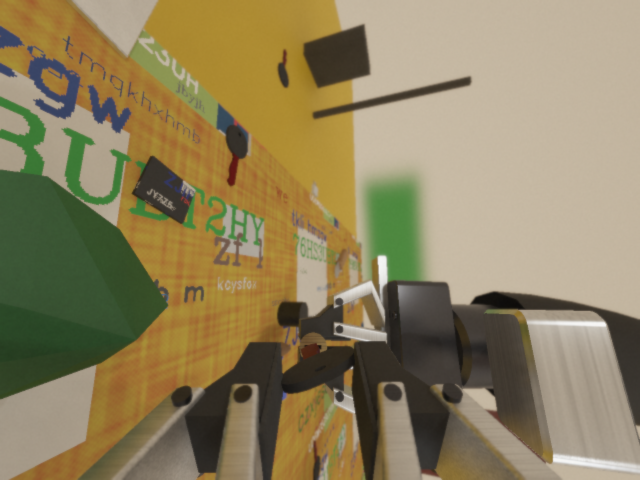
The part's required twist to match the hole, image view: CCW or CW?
CW

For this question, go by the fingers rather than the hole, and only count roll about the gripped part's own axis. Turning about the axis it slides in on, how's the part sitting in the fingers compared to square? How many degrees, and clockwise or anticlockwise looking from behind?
21 degrees anticlockwise

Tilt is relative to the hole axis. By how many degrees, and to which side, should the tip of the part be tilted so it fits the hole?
6° to the right

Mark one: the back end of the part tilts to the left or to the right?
right

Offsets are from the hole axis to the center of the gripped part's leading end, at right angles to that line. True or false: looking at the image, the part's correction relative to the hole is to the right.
True

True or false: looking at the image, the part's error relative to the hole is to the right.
False

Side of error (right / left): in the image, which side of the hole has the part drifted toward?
Left
